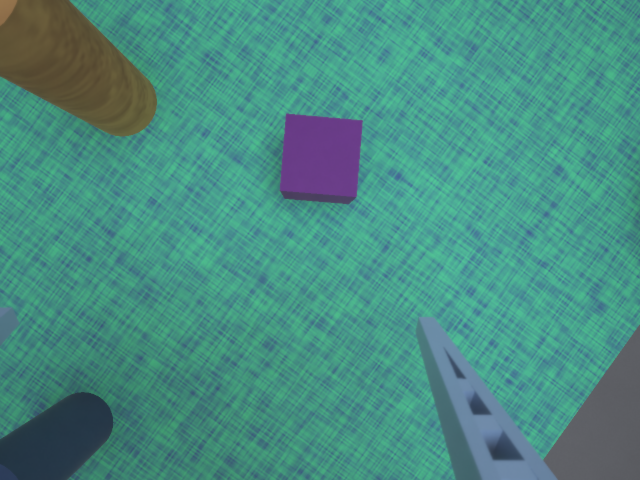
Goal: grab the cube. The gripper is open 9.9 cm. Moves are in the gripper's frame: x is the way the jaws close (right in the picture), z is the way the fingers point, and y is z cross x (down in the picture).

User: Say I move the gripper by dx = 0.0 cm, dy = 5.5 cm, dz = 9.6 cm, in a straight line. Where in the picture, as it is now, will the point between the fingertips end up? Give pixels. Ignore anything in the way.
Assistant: (267, 277)

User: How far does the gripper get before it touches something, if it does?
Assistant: About 9.1 cm

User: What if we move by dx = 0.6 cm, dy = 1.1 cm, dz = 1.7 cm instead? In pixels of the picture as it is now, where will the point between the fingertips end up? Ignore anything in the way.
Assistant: (256, 308)

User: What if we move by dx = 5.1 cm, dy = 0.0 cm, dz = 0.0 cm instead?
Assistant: (421, 324)

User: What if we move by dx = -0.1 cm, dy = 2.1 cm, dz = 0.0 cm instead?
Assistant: (223, 379)

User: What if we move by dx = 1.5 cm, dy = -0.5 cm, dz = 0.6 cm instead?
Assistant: (282, 291)

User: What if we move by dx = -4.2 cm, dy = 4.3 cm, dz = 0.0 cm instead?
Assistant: (90, 425)

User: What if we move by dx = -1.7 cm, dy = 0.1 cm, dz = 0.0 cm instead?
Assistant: (149, 323)

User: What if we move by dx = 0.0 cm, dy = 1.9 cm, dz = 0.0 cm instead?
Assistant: (225, 374)
